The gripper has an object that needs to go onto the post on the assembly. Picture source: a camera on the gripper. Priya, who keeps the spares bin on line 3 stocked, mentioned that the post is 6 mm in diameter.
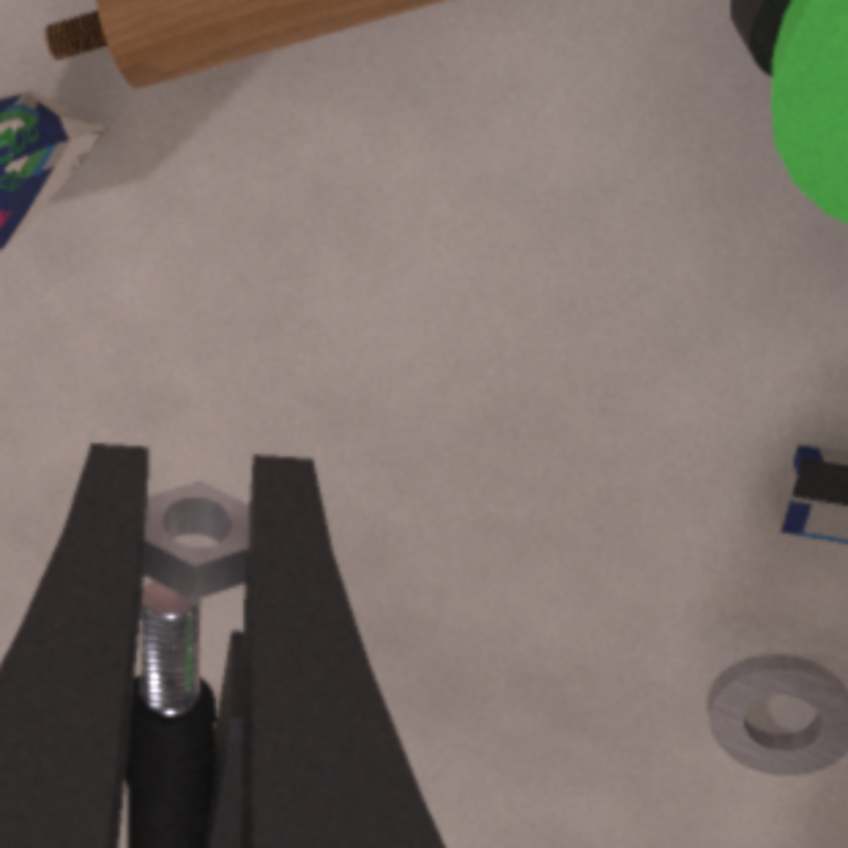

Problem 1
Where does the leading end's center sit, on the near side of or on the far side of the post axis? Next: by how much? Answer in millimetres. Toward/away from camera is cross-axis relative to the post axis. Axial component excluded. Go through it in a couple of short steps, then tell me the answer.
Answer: Leading end at [195, 559], post at [170, 595]
Gap along the axis ≈ 4.1 mm
Pushed straight on, it lands at [194, 591]
Its miss has a component of 5.0 px to the far side
Scale that way ≈ 6.96 px/mm
Offset = 5.0 / 6.96 = 0.7 mm
Answer: Far side, 0.7 mm
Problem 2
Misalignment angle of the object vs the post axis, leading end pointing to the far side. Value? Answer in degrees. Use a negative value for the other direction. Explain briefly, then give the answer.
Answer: If it were straight, the object would be seen about 50° from end-on
It's seen about 43° from end-on
Its back end leans 50 - 43 = 7° to the near side, so its leading end points to the far side
Answer: 7
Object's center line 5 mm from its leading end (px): [197, 522]
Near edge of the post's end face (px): [170, 616]
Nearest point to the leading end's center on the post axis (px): [170, 563]
